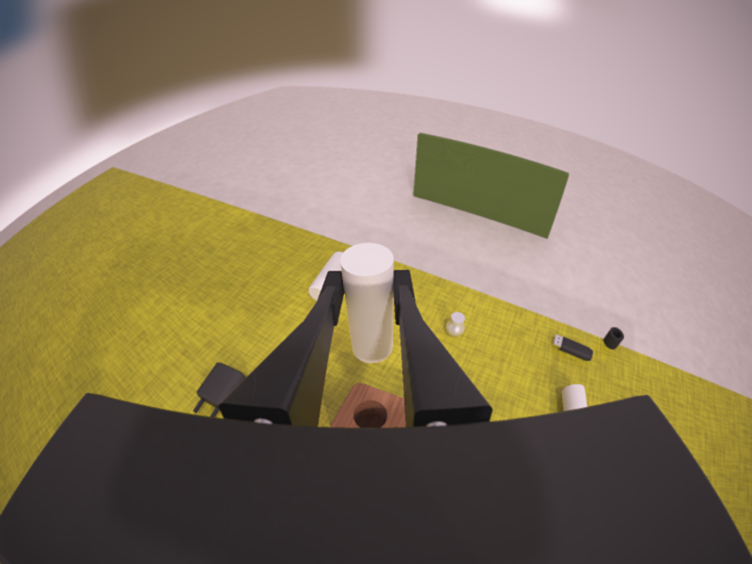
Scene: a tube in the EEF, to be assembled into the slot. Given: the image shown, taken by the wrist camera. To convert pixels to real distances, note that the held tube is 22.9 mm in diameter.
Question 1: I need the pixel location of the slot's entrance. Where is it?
(370, 415)

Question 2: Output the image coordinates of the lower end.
(372, 347)

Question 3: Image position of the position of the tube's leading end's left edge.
(354, 347)

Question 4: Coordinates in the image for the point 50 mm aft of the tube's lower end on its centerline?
(368, 282)

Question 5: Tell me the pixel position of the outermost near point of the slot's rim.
(370, 430)

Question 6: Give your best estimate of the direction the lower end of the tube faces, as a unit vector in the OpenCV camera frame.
[0.01, 0.74, 0.67]

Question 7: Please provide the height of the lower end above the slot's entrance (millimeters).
81.6 mm

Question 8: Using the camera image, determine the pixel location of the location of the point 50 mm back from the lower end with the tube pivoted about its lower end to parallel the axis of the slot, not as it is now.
(371, 283)

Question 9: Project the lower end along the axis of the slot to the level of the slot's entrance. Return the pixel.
(373, 407)

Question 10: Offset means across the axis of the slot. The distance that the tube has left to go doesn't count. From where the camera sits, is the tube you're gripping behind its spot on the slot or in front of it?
Behind

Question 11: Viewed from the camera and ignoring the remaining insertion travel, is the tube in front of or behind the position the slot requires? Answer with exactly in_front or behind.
behind

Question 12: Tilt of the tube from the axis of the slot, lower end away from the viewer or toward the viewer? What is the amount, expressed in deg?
toward, 1°

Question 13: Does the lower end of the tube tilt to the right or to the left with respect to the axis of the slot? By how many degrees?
right, 2°

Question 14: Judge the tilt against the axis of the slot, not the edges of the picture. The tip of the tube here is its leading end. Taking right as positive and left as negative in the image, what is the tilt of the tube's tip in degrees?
2°

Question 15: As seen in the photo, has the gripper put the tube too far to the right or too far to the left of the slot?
It has put it too far to the right.

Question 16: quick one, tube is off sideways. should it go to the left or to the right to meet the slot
to the left
